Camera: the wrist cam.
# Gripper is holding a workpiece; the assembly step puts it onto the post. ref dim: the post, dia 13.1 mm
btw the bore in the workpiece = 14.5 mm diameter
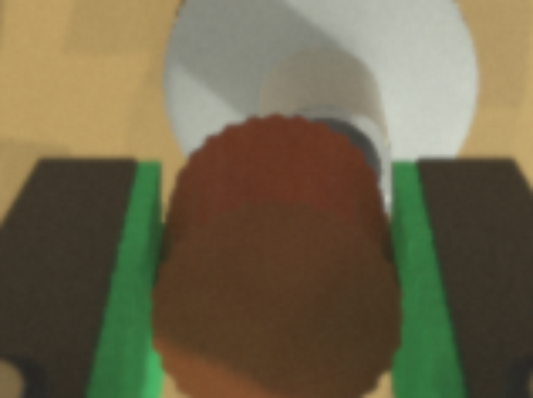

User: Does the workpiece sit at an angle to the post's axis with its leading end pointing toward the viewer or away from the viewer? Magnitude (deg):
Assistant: 0°
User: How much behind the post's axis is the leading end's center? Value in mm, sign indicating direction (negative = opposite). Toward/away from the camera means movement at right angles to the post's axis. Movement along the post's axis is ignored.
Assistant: -0.5
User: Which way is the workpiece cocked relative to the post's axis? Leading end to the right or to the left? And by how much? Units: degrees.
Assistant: 1° left
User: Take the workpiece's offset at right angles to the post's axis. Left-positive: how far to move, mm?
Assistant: -4.3 mm
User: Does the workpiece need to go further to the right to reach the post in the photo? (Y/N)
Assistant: Y
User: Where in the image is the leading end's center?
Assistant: (276, 215)
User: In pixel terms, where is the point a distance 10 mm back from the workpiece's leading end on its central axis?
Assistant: (276, 287)
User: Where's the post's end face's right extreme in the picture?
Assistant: (394, 171)
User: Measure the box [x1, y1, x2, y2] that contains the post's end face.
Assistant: [253, 106, 394, 236]
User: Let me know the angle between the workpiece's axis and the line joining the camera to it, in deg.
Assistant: 31
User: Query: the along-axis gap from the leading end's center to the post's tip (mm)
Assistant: 8.1
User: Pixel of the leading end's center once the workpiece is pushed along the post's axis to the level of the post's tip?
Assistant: (278, 166)
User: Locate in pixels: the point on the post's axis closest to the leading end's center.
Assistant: (327, 220)
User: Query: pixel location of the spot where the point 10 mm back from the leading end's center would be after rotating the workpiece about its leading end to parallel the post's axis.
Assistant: (274, 288)
